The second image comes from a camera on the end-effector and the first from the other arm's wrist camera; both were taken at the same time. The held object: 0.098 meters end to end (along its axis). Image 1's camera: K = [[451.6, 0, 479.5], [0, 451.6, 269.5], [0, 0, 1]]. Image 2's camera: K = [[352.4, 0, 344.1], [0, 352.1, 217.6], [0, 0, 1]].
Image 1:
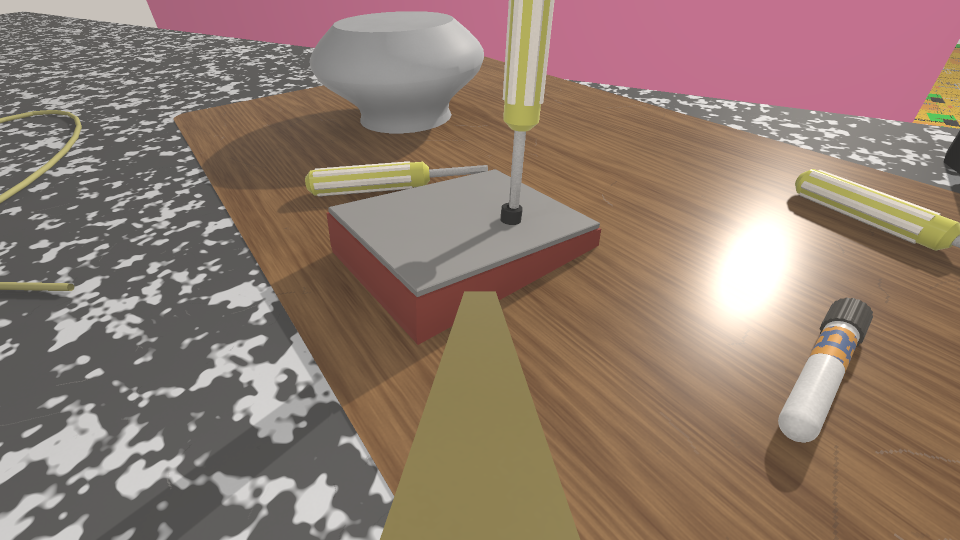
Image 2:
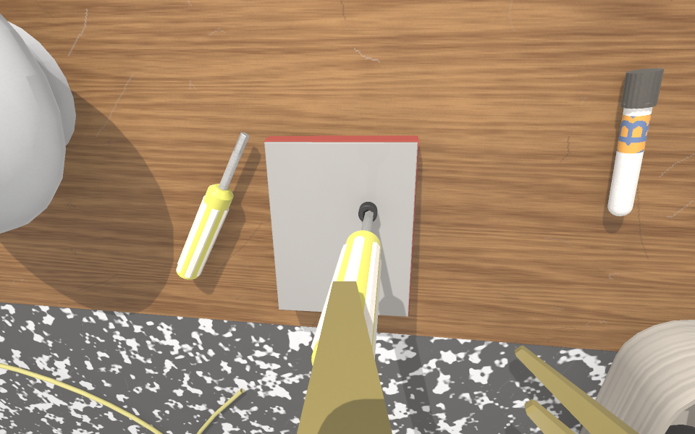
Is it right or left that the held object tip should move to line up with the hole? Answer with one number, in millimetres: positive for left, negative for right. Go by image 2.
1

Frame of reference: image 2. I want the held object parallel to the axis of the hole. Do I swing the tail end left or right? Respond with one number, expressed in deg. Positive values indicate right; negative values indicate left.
1

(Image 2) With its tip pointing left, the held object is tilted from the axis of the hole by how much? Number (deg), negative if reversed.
-1

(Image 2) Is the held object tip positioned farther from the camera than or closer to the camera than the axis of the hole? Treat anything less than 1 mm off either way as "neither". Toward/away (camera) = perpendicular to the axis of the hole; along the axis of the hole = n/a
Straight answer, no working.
neither

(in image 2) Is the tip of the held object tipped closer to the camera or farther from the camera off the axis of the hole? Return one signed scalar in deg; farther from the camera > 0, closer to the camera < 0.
-1

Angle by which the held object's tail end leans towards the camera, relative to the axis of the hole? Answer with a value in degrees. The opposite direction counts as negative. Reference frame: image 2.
-1
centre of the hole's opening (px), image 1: x=512, y=206
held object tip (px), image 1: x=513, y=207
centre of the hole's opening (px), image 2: x=367, y=214
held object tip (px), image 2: x=369, y=214
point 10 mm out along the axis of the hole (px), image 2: x=366, y=221
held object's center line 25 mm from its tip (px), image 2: x=365, y=235
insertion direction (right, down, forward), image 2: [0.11, -0.33, 0.94]
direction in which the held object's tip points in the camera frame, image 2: [0.13, -0.35, 0.93]
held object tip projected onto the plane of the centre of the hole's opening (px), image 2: x=369, y=214
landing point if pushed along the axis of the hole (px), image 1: x=513, y=207

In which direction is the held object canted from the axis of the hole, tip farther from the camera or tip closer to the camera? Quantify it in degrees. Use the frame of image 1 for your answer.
0°
